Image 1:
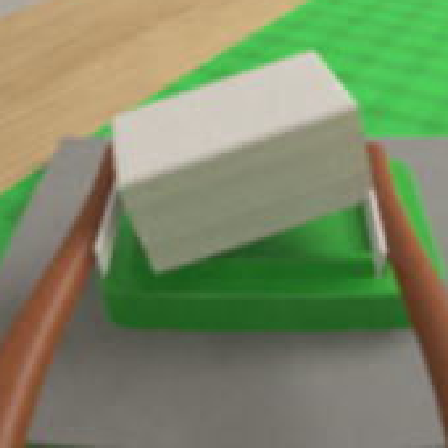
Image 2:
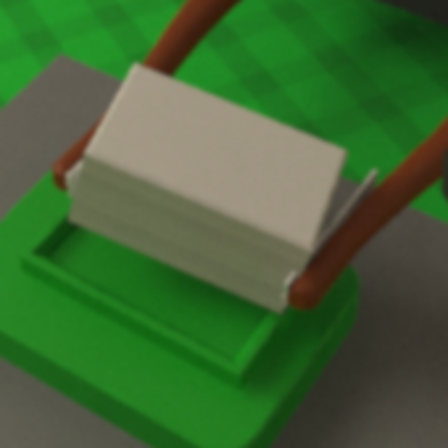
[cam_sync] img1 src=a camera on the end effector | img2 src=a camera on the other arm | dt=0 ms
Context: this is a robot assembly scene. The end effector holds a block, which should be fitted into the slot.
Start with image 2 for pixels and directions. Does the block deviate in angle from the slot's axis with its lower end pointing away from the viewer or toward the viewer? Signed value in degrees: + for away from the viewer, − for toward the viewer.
5

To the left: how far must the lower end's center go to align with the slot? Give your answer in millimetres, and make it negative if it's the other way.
5.0

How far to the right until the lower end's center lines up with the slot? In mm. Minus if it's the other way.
-5.0

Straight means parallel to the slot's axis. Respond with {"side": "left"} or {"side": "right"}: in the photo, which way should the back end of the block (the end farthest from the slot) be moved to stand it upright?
{"side": "left"}

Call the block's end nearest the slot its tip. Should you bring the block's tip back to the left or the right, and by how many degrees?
The right, 13°

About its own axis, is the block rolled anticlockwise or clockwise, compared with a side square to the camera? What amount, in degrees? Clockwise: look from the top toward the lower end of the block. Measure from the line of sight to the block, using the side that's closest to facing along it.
clockwise, 3°

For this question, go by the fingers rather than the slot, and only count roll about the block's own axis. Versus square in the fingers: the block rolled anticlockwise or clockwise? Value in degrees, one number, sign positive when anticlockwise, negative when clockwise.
14

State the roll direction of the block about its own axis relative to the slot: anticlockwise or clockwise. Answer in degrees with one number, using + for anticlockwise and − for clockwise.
14

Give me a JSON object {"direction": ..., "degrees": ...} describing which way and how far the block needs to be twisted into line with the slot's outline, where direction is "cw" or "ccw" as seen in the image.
{"direction": "cw", "degrees": 14}

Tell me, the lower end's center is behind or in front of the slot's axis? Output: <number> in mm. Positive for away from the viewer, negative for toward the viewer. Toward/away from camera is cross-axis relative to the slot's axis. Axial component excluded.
4.4

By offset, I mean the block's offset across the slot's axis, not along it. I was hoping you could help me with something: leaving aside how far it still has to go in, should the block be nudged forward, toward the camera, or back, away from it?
forward
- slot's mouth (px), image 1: (259, 209)
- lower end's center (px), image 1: (251, 200)
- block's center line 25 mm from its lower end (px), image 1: (223, 111)
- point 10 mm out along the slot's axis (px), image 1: (259, 176)
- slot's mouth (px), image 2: (172, 255)
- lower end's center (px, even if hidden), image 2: (194, 219)
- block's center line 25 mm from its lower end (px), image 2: (219, 150)
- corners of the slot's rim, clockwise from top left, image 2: (119, 170), (305, 259), (234, 353), (43, 251)
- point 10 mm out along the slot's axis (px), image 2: (172, 226)
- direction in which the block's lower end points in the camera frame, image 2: [-0.15, 0.67, 0.73]
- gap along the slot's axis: 7.3 mm
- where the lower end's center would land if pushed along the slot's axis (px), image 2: (194, 240)
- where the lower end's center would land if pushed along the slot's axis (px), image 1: (252, 225)

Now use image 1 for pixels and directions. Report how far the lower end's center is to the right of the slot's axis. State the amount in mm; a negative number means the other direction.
-1.8

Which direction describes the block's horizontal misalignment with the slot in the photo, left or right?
Left

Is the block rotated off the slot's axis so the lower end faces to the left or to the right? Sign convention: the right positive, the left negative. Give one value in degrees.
13

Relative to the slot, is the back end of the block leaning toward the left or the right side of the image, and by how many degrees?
Toward the left side, 13 degrees
